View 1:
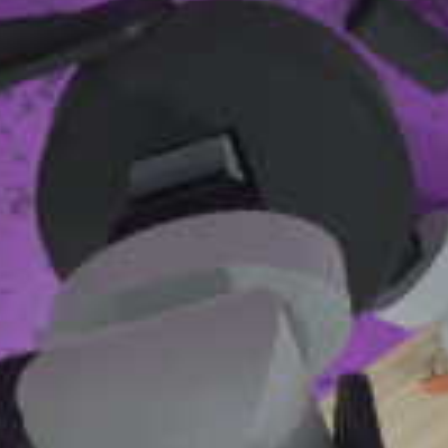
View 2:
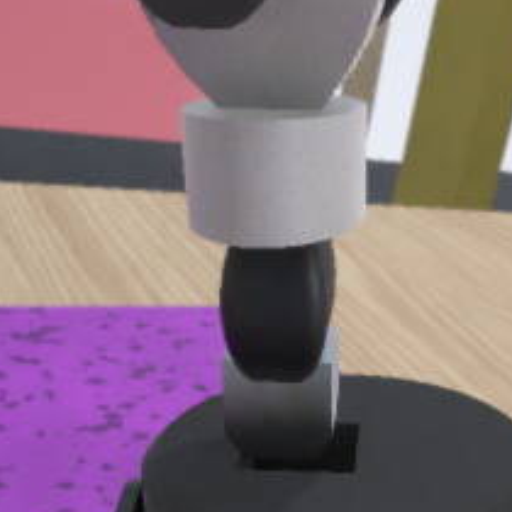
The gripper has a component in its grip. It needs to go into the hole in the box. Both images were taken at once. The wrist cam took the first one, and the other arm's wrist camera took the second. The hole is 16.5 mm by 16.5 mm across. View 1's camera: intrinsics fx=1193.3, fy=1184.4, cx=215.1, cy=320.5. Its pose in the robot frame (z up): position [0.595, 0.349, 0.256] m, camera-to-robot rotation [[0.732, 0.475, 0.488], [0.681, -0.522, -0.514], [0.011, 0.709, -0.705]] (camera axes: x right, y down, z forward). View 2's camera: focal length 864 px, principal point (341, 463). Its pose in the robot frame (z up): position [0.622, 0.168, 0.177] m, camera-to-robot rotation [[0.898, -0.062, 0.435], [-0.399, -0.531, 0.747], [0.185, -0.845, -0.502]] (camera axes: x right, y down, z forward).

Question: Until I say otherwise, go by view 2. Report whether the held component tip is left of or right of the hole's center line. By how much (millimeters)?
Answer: Left, 2.2 mm
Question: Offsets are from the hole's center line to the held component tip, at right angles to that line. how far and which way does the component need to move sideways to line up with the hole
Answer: 2.2 mm right
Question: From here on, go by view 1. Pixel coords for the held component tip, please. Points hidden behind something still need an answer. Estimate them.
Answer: (196, 177)
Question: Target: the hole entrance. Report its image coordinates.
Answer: (200, 188)
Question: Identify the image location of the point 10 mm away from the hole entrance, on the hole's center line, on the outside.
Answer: (200, 221)
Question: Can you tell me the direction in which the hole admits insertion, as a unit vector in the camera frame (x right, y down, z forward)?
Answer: [0.00, -0.56, 0.83]
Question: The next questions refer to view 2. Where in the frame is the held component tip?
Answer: (285, 443)
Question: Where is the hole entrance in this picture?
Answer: (300, 445)
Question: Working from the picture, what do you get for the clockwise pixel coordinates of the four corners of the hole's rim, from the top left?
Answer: (252, 420), (359, 423), (354, 473), (234, 469)
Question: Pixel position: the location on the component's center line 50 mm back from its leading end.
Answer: (275, 62)
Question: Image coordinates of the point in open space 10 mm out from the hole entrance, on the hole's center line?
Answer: (299, 380)
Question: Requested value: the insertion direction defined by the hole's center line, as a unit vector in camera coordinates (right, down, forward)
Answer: [-0.01, 0.89, 0.45]
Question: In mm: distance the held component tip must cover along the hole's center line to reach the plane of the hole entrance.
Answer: 0.2 mm
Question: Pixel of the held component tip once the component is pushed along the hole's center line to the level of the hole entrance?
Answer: (285, 444)
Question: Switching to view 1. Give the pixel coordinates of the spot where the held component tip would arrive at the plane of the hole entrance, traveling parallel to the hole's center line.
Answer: (196, 176)
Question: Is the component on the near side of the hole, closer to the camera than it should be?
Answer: Yes
